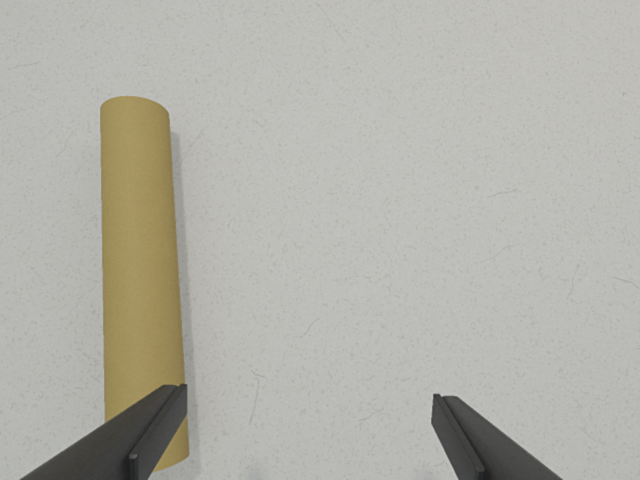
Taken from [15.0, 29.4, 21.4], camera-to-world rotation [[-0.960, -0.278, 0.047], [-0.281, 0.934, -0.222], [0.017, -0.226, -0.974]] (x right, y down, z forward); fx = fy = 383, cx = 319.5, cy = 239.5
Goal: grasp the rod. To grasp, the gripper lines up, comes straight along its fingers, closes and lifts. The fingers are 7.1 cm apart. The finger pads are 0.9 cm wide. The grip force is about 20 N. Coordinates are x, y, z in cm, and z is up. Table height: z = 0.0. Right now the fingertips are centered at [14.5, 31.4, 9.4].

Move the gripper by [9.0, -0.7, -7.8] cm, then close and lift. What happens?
It's held firmly, and lifts cleanly.

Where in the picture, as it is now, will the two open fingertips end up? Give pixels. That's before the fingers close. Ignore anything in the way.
[73, 303] and [214, 309]

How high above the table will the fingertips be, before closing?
1.6 cm

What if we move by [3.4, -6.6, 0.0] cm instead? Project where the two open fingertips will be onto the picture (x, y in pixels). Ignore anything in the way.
[162, 163] and [375, 172]

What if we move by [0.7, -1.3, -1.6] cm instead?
[198, 344] and [406, 352]

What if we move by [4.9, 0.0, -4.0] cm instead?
[103, 344] and [282, 351]

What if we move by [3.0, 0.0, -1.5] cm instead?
[117, 365] and [331, 373]

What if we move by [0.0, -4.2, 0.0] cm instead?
[235, 262] and [460, 272]

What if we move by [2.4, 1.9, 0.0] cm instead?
[81, 443] and [332, 452]
